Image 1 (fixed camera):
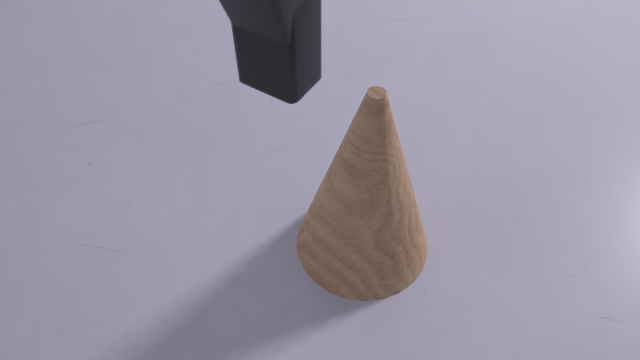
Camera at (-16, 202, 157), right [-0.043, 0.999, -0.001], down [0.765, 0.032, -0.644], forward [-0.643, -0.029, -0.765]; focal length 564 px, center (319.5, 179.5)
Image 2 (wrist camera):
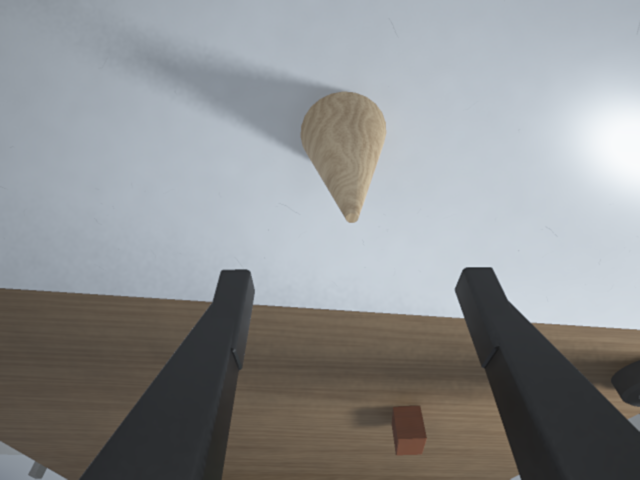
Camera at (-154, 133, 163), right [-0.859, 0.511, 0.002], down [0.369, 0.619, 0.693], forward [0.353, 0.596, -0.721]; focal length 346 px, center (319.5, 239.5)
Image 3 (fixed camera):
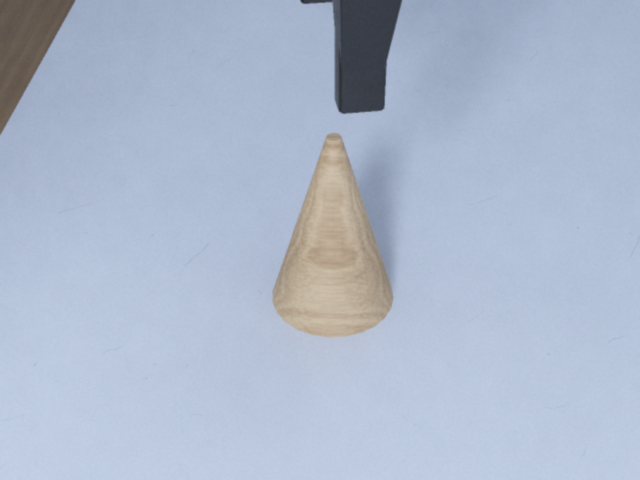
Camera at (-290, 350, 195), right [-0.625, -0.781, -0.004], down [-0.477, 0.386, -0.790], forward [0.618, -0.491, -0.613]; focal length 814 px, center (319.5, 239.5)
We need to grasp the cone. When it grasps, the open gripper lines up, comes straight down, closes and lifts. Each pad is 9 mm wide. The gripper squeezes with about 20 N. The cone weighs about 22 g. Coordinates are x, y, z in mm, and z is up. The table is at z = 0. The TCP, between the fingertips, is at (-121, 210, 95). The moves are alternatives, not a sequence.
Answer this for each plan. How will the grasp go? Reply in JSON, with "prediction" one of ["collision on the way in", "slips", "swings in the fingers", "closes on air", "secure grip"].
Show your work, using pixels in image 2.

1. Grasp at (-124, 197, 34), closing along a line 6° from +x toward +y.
Open fingertips: (278, 183) and (406, 99)
Their height above the table: 34 mm
Way in: clear.
The fingers overlap it by 8 mm from their tips.
They meet a corner or a slope.
That's too steep for friction to hold.
Answer: {"prediction": "slips"}

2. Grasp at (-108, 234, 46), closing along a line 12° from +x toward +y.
Open fingertips: (297, 266) and (402, 198)
Their height above the table: 46 mm
Way in: clear.
Between the pads: nothing. They close 7 mm to the side of it.
Answer: {"prediction": "closes on air"}

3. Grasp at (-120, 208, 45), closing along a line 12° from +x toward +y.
Open fingertips: (288, 222) and (407, 134)
Their height above the table: 45 mm
Way in: clear.
The fingers overlap it by 20 mm from their tips.
Width at the pads: 15 mm
Once gripped, the pads press on it about 15° from head-on.
Weight: about 22 g
Center of mass: (345, 153), 3 mm horizontally from the middle of where it's gripped
The pads can hold that.
Answer: {"prediction": "secure grip"}

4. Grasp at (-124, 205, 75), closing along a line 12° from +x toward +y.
Open fingertips: (288, 264) and (435, 168)
Their height above the table: 75 mm
Way in: clear.
Between the pads: nothing. They close 9 mm short of it.
Answer: {"prediction": "closes on air"}
